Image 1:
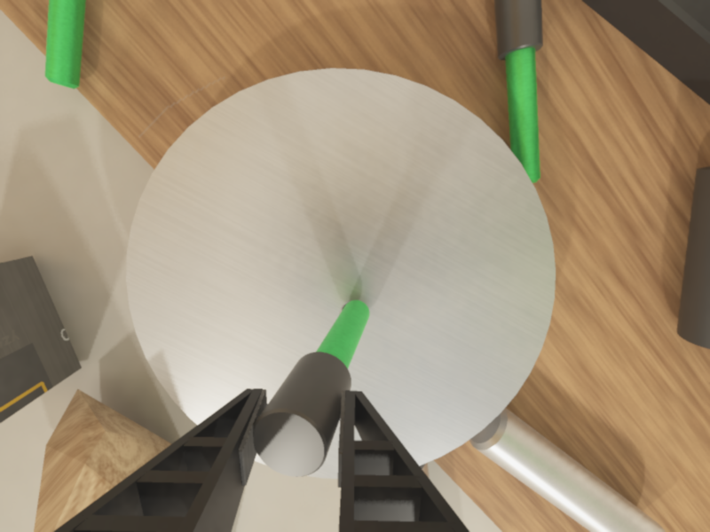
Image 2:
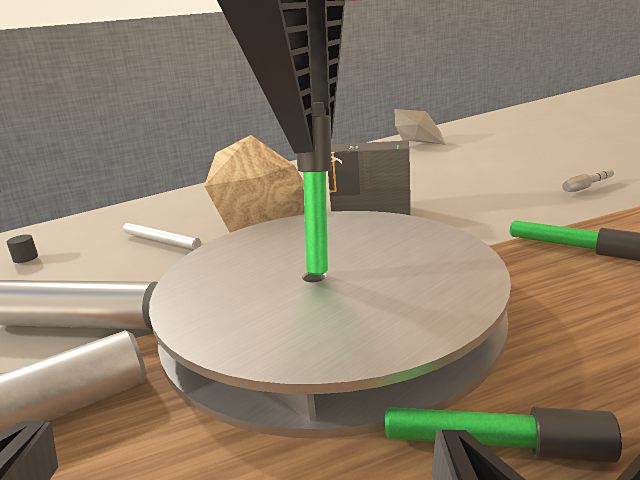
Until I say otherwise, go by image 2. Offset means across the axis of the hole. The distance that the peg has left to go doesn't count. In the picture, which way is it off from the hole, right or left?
right

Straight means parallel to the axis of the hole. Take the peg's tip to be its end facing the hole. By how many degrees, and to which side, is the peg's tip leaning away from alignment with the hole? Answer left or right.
4 degrees, left

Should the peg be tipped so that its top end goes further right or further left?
left

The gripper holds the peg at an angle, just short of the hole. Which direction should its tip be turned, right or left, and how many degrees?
Right, 4 degrees

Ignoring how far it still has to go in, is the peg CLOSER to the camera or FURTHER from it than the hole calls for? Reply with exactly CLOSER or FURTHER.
CLOSER

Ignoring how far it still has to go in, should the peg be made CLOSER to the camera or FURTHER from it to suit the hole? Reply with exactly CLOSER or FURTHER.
FURTHER

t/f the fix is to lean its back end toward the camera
true
